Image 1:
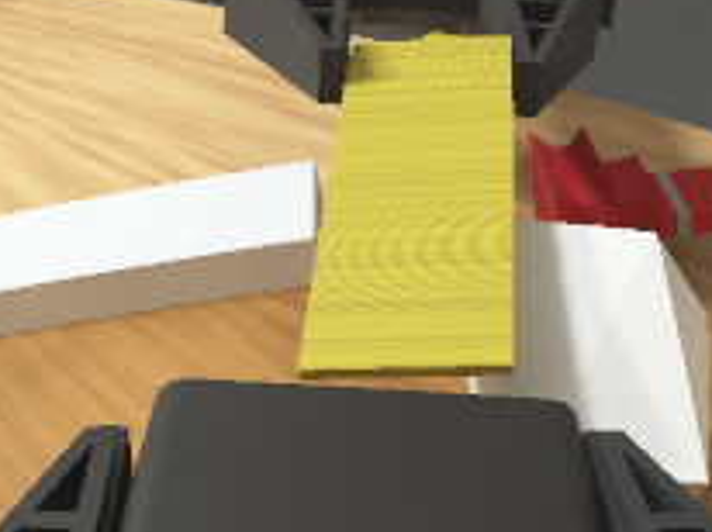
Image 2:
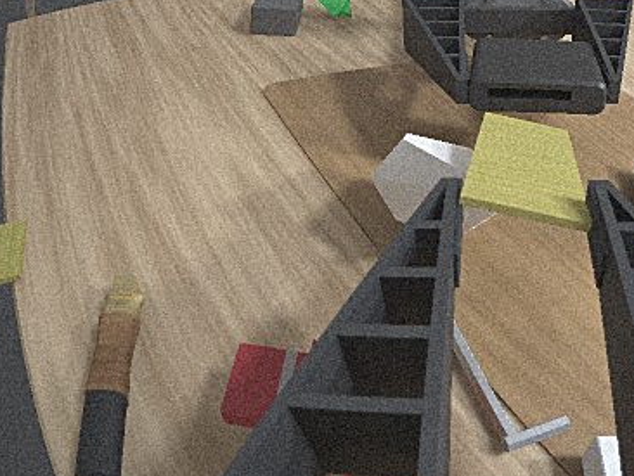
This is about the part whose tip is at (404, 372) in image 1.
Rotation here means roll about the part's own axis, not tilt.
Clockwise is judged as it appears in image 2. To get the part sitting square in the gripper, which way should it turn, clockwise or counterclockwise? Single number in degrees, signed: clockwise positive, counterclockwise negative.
-11
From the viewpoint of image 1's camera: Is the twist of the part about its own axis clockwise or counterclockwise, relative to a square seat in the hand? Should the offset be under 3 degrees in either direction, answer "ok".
Counterclockwise
